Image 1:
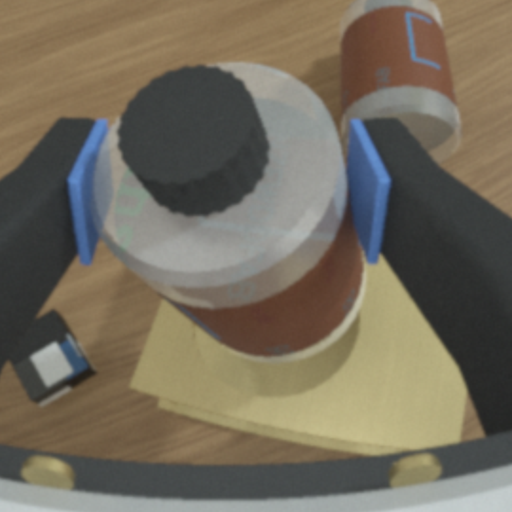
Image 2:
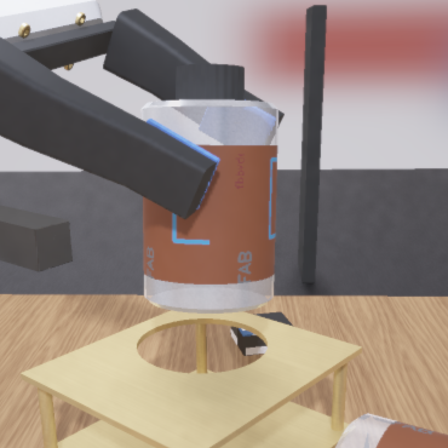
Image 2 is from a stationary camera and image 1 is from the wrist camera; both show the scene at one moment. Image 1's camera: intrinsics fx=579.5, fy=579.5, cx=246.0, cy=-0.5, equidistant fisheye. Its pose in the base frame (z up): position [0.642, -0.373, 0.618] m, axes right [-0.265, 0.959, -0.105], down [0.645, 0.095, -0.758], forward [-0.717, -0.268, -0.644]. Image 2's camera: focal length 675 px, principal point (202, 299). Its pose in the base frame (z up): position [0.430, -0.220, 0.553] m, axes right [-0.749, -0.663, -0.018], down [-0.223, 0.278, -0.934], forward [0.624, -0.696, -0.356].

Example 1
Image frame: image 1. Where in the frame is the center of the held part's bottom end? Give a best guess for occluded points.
(279, 282)

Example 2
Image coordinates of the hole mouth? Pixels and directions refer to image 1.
(275, 318)

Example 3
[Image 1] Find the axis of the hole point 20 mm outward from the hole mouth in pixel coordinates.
(271, 297)

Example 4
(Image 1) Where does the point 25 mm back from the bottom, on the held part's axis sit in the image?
(259, 250)

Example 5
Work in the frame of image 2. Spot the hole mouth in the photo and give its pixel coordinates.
(202, 343)

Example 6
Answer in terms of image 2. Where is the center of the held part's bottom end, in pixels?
(208, 299)

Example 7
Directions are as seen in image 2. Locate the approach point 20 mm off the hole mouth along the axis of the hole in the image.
(201, 295)

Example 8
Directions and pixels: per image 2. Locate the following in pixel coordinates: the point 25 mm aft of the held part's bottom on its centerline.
(209, 232)

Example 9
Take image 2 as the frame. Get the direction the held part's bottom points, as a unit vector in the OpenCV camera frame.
[0.00, 0.98, 0.22]

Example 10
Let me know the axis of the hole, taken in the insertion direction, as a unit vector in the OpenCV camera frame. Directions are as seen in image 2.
[0.02, 0.93, 0.36]

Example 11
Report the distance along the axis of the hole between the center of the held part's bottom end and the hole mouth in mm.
20 mm

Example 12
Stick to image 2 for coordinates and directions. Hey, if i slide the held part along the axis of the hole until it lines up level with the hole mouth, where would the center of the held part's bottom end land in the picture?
(209, 348)

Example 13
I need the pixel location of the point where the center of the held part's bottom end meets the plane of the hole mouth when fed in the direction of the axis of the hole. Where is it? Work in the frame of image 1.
(283, 305)

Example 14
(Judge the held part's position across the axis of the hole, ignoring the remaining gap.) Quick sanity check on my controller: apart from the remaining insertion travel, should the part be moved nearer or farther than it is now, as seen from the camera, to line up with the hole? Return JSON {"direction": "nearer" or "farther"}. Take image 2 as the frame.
{"direction": "farther"}

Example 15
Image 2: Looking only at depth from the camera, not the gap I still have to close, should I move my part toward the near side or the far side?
Toward the far side.

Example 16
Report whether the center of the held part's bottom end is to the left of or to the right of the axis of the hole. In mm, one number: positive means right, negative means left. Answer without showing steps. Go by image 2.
+3

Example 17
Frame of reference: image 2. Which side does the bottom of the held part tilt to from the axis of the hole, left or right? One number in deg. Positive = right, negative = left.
-1

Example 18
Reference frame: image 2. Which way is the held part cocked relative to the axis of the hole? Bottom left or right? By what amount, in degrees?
1° left

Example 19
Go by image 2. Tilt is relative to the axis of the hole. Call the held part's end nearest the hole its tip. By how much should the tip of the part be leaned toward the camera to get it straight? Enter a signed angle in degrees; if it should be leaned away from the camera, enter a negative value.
-8°

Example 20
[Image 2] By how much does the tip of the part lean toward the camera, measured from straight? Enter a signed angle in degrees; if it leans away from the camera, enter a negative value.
8°

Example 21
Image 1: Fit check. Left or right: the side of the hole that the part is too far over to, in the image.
Right

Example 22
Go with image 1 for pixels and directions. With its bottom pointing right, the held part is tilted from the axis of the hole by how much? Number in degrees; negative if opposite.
+8

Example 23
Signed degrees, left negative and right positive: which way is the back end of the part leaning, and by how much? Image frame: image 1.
-8°
